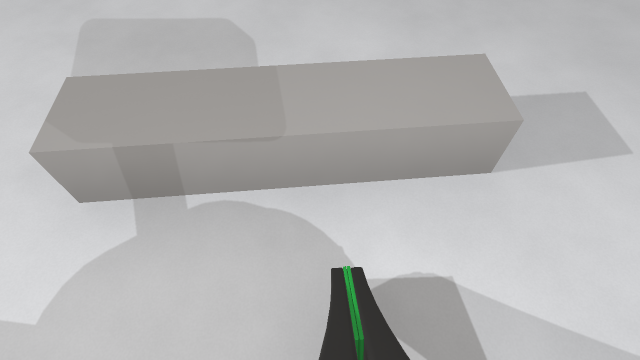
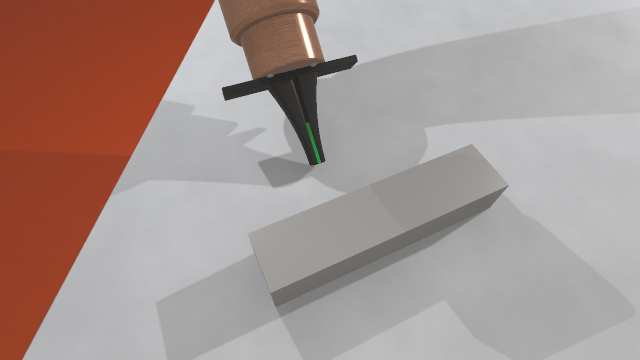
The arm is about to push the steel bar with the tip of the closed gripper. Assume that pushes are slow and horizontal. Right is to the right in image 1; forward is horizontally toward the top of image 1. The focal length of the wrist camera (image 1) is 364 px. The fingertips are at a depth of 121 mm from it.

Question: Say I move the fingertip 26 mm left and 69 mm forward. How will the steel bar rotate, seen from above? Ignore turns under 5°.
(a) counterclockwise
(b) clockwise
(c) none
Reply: c
